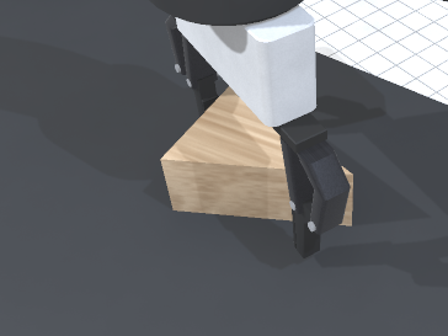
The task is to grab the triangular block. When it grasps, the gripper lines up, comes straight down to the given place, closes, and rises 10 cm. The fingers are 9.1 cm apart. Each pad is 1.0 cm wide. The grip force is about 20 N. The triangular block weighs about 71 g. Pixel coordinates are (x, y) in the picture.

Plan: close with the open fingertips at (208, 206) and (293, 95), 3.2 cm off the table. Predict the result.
It's held firmly, and lifts cleanly.
